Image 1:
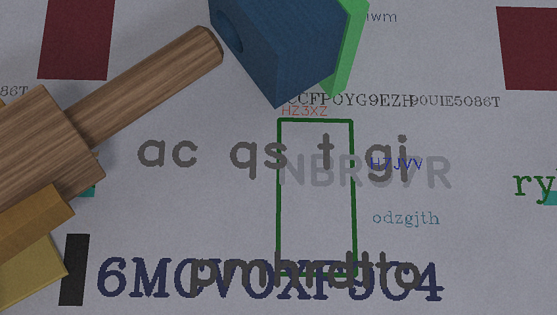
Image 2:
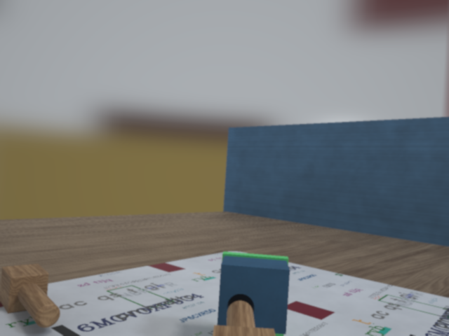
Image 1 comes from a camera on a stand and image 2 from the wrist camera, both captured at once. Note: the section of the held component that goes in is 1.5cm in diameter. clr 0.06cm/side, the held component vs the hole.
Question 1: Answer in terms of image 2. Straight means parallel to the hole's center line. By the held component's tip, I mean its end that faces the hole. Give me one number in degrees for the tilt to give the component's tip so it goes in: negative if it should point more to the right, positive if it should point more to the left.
-3°
